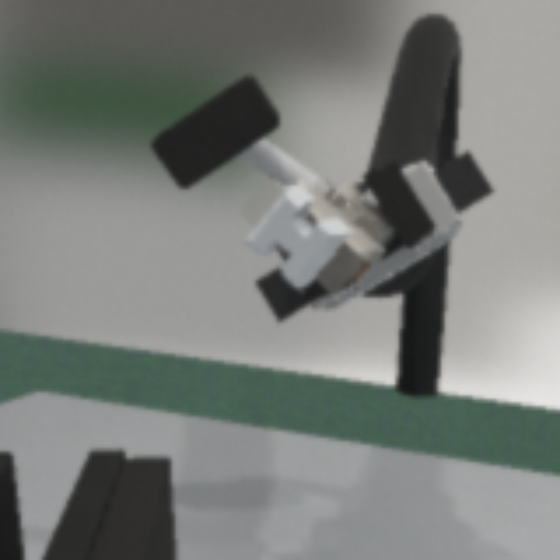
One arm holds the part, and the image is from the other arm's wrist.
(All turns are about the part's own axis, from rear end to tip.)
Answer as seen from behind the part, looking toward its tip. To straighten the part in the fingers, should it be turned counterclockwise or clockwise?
counterclockwise

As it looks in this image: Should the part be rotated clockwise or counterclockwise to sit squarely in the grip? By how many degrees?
clockwise, 18°
